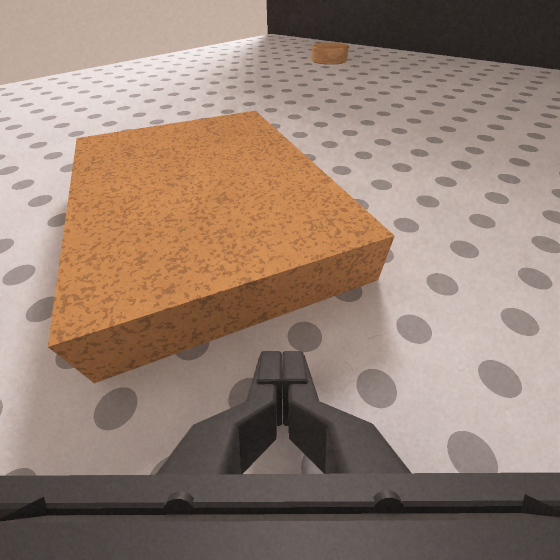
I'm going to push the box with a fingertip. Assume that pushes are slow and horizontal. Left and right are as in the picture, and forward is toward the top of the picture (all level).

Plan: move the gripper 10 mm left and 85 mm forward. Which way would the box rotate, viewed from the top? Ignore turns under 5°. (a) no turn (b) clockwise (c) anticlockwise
c

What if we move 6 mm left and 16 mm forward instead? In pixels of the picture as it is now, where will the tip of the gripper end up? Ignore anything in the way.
(267, 332)

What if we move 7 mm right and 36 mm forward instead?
(297, 295)

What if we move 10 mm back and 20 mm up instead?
(280, 375)

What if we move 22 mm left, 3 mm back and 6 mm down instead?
(225, 385)
